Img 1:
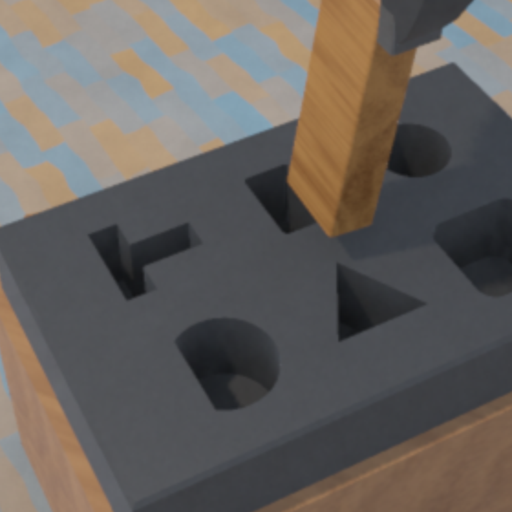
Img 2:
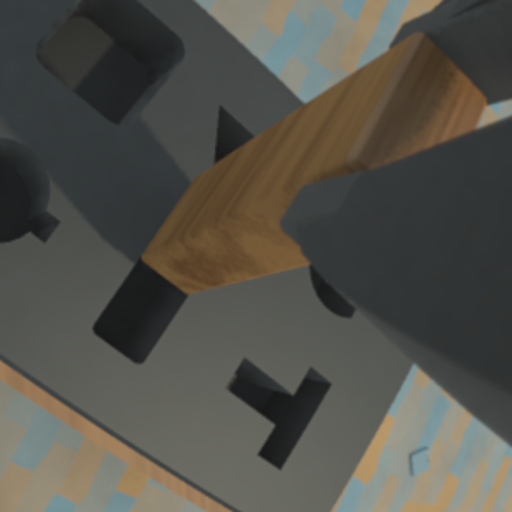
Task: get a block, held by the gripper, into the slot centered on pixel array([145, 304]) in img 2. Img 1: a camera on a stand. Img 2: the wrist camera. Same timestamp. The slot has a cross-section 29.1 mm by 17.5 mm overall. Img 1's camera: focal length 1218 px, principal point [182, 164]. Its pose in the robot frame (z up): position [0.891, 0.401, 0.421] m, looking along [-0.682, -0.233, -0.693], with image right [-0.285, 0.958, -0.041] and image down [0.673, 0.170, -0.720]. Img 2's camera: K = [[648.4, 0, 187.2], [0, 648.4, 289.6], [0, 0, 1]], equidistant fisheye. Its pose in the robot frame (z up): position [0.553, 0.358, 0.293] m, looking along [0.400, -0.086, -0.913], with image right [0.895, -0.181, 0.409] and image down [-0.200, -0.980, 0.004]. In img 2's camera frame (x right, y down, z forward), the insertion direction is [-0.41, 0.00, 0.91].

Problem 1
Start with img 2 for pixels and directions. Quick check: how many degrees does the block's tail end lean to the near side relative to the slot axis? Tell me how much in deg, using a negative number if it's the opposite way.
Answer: 3
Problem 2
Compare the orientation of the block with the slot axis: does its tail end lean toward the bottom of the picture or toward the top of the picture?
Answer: up
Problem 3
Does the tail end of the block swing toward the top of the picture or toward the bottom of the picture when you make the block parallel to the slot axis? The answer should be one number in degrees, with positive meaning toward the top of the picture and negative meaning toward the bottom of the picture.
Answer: -6
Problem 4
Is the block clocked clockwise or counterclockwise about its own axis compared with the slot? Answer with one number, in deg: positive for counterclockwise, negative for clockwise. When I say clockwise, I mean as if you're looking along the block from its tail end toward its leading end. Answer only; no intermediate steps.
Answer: 0
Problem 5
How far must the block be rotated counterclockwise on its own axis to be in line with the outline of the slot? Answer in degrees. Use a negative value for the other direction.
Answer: 0
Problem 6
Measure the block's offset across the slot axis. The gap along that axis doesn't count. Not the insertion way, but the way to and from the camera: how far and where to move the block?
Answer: 9 mm closer to the camera
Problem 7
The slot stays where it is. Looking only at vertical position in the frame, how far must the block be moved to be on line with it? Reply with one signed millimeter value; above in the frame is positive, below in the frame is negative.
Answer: -17 mm
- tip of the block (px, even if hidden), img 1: [328, 203]
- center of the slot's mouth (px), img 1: [286, 198]
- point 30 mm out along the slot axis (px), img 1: [288, 131]
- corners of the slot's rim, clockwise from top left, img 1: [242, 179], [287, 162], [331, 217], [284, 235]
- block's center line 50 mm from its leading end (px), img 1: [355, 82]
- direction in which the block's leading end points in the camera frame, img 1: [-0.07, 0.72, 0.69]
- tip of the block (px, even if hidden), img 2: [192, 234]
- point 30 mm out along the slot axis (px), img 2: [192, 307]
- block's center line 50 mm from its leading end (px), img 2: [290, 188]
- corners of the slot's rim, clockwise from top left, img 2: [151, 241], [198, 280], [140, 367], [89, 330]
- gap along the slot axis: 13 mm
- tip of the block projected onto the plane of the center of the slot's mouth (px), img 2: [173, 238]
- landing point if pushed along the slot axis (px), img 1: [327, 230]
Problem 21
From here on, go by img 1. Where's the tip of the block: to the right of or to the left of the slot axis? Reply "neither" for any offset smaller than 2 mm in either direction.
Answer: right
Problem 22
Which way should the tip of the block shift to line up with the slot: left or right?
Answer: left
